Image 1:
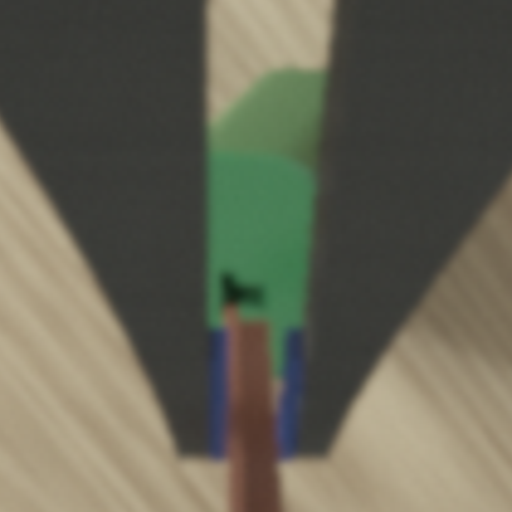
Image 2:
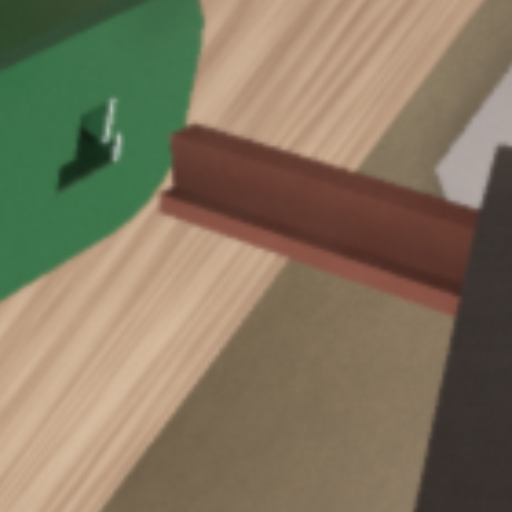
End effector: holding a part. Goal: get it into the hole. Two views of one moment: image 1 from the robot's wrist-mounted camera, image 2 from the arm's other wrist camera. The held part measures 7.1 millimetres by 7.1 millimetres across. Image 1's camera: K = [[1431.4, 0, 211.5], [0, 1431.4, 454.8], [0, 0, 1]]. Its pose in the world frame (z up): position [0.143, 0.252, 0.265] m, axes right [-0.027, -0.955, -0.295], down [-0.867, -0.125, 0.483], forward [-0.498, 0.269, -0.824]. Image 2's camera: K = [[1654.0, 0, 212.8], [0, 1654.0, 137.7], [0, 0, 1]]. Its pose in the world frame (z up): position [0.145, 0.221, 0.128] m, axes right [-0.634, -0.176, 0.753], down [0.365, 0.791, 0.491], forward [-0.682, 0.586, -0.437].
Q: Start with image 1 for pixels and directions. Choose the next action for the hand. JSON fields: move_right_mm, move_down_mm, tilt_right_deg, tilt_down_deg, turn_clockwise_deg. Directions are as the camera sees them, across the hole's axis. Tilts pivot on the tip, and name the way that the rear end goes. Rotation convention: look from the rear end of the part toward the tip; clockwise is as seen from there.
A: {"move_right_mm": -3.5, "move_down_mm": -0.7, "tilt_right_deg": -17, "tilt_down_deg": 1, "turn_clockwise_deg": -2}
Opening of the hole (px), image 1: x=243, y=296
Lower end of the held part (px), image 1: x=246, y=326
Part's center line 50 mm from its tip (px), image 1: x=254, y=482
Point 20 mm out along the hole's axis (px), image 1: x=208, y=346
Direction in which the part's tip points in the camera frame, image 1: [0.00, -0.50, 0.87]
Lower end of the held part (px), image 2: x=180, y=162
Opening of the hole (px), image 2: x=92, y=142
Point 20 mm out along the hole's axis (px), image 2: x=253, y=252
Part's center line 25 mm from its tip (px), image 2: x=410, y=237
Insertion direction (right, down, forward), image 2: [-0.75, -0.49, 0.44]
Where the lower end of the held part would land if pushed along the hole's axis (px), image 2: x=102, y=110
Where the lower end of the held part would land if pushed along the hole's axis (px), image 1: x=262, y=302
